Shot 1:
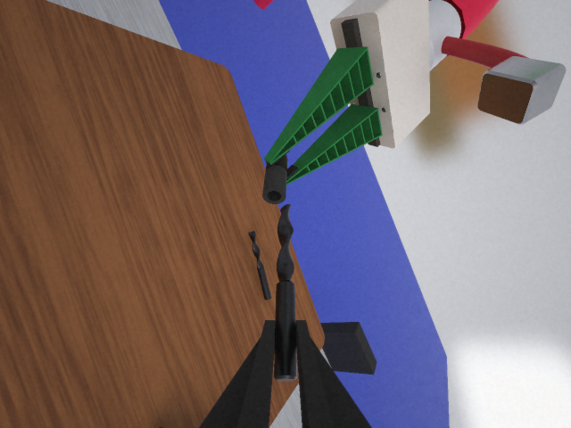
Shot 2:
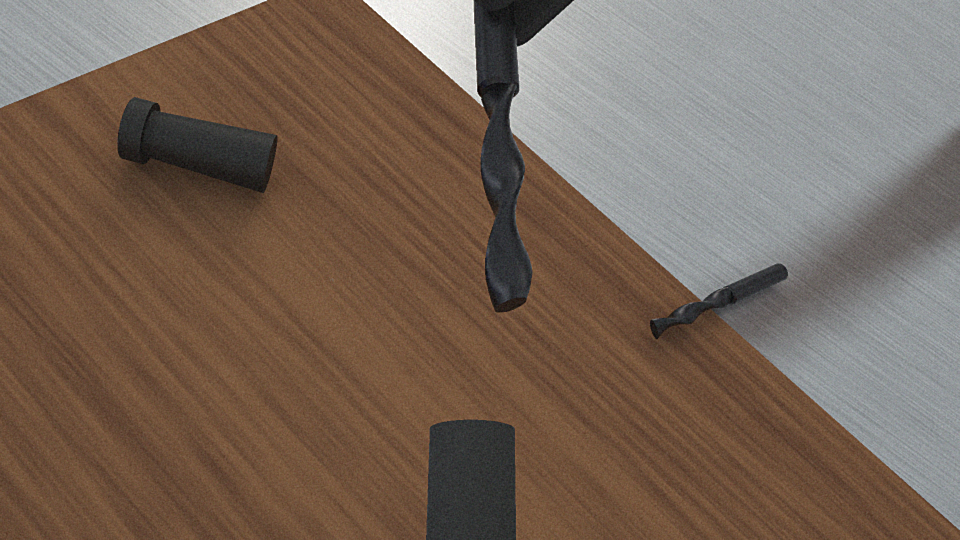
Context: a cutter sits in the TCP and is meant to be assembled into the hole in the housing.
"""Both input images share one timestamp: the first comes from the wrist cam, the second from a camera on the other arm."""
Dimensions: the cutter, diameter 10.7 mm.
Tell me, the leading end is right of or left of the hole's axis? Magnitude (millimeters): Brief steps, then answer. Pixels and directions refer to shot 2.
Leading end at (510, 305), hole at (472, 429)
Gap along the axis ≈ 24.4 mm
Pushed straight in, it lands at (511, 415)
Its miss has a component of 39.3 px right
Scale that way ≈ 4.65 px/mm
Offset = 39.3 / 4.65 = 8.5 mm
Answer: Right, 8.5 mm

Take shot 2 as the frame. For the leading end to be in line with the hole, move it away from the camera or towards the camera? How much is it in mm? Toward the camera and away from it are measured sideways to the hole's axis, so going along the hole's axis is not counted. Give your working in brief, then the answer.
Shot 2: leading end at (510, 305), hole at (472, 429)
Shot 1: leading end at (285, 208), hole at (274, 196)
Let g be the gap along the axis, d the offset away from shot 2's camera, and s the offset to the right in shot 2
s ≈ 8.5 mm
In shot 2 it looks 26.8 mm out along the axis: 0.98 g - 0.21 d + 0.01 s = 26.8
In shot 1 it looks 8.7 mm across the axis (right is positive): -0.9 d - 0.43 s = 8.7
Solving: g = 24.3 mm, d = -13.7 mm
Answer: Away, 13.7 mm

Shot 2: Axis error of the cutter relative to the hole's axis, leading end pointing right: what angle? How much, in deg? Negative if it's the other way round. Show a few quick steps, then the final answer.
Leading end at (510, 305)
50 mm back along its center line: (499, 114)
If it were straight, that would be at (508, 116)
The difference has a component of 8.6 px left
At about 4.07 px/mm, that's 8.6 / 4.07 = 2.1 mm
Its back end leans asin(2.1 / 50) = 2° that way, so its leading end points right
Answer: 2
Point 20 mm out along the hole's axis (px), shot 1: (272, 214)
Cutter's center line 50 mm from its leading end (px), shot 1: (285, 273)
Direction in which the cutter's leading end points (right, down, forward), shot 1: [0.00, -0.77, 0.63]
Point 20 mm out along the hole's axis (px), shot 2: (473, 343)
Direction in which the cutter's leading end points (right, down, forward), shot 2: [0.04, 0.92, -0.39]
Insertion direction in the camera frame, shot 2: [-0.01, 0.91, -0.41]
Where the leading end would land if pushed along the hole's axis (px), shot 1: (286, 184)
